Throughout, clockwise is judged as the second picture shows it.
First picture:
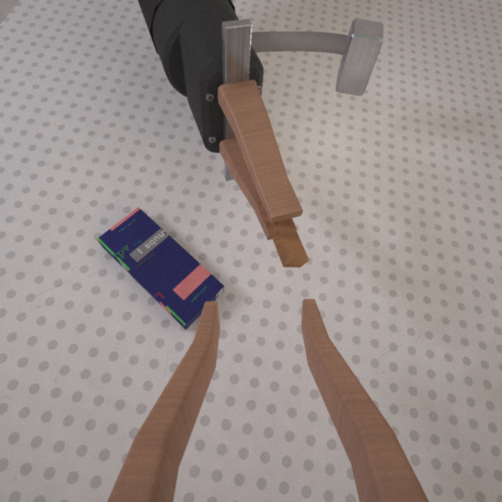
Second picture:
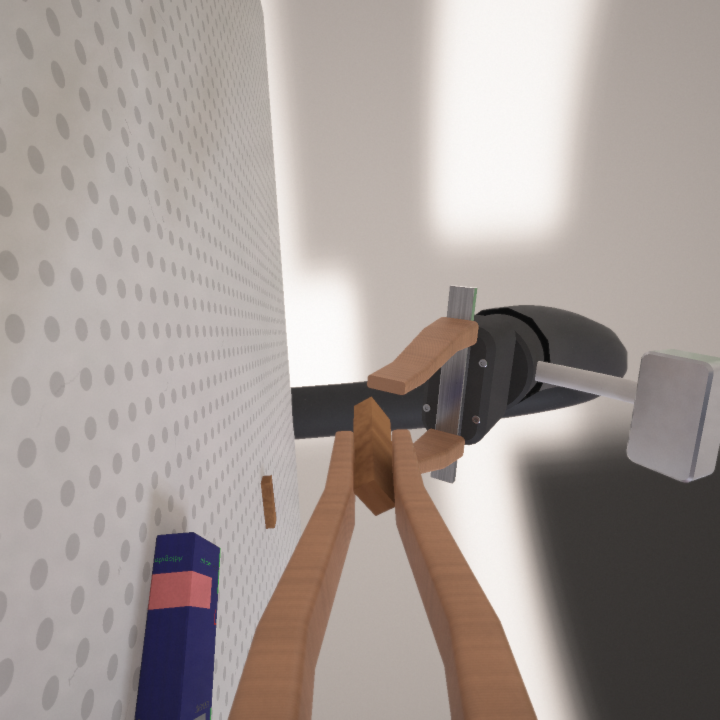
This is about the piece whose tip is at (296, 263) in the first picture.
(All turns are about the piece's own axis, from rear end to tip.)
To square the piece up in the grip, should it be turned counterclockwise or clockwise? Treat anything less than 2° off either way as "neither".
clockwise

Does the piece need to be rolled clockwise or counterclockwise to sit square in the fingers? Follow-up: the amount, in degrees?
31.8° clockwise

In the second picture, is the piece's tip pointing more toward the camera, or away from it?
away
